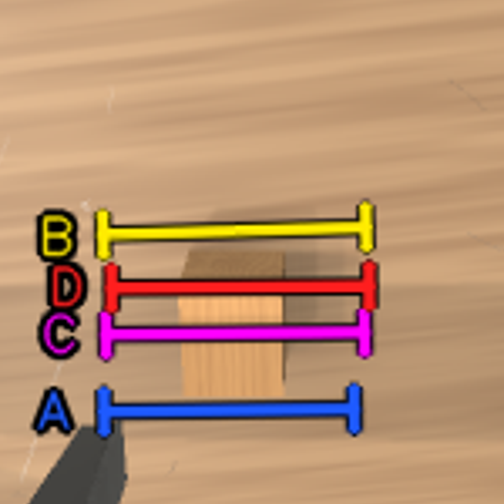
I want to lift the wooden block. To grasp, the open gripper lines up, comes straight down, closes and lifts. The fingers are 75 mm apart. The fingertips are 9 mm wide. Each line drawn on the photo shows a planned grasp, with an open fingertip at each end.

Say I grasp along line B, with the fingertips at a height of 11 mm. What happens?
The fingers miss it, and close on air.
